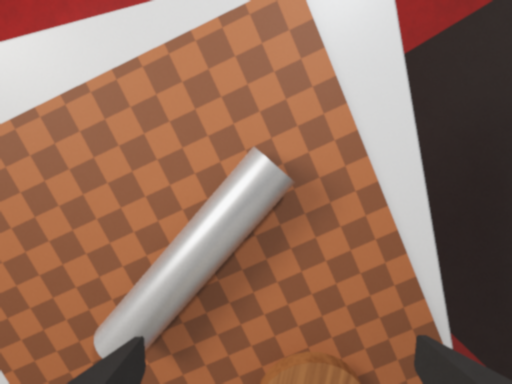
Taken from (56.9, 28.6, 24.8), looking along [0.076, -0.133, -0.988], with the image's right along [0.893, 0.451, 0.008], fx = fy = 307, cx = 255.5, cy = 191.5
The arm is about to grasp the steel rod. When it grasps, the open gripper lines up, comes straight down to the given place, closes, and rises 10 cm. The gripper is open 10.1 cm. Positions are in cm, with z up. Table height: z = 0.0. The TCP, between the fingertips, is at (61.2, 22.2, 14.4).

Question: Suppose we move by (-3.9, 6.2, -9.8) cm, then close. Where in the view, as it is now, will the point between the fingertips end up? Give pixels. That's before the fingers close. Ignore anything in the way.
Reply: (258, 150)

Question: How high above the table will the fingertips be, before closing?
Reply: 4.6 cm

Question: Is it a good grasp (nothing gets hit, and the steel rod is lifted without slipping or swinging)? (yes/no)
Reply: no

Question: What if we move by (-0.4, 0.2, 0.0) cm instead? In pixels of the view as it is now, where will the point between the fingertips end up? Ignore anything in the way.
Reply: (272, 343)

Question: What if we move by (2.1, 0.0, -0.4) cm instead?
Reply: (326, 365)

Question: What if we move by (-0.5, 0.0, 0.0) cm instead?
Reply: (268, 345)

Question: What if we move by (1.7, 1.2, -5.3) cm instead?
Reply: (310, 281)

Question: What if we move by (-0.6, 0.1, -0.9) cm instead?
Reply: (266, 327)
